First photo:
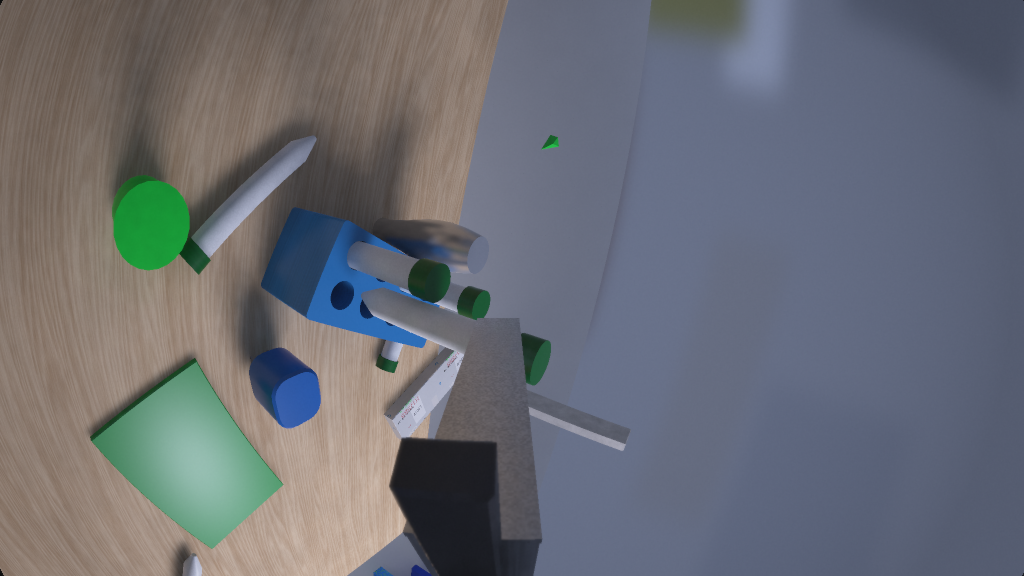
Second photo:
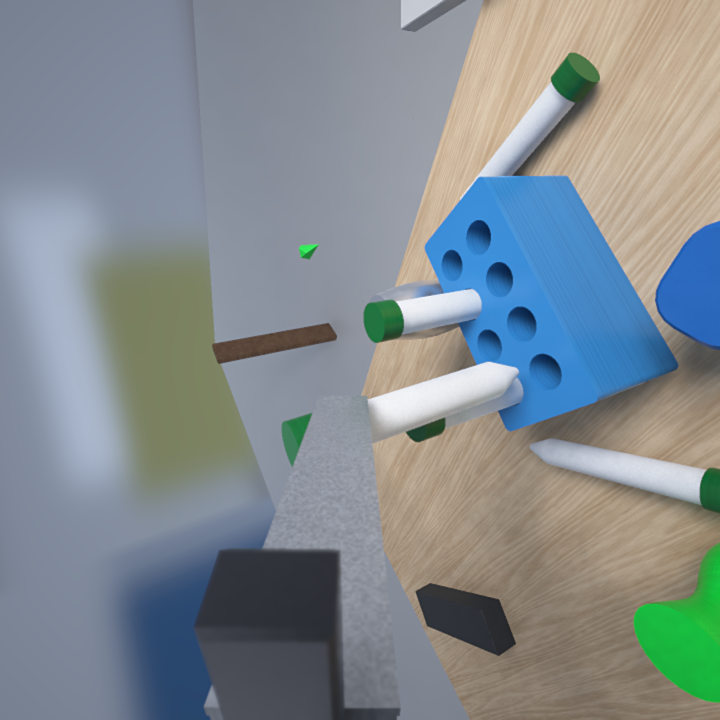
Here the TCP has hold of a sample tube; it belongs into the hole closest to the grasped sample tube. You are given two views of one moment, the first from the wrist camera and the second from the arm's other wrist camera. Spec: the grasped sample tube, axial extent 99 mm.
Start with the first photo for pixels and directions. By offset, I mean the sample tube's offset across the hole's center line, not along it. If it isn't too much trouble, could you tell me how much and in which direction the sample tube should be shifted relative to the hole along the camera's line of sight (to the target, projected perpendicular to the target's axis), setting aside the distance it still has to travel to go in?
4.1 mm toward the camera
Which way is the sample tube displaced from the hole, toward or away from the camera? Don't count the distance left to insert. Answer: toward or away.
away
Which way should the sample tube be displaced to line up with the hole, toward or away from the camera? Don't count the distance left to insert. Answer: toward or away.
toward
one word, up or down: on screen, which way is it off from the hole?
up
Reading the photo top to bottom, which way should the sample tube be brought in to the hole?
Toward the bottom
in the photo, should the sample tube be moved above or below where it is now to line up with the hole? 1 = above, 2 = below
2
